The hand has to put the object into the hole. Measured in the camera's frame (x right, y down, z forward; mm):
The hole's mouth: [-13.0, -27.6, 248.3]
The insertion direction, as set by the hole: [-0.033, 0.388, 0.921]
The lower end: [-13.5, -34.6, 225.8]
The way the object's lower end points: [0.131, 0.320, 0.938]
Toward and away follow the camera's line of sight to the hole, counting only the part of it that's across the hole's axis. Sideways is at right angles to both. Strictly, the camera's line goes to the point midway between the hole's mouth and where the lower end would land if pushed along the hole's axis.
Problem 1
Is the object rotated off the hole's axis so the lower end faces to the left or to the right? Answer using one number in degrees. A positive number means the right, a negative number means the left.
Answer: 10
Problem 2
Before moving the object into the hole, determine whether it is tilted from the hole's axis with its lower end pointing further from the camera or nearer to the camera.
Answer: further
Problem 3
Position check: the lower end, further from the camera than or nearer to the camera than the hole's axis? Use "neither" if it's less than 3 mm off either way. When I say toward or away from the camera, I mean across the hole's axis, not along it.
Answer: neither
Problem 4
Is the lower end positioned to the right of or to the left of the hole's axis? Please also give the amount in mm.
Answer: 1.4 mm left
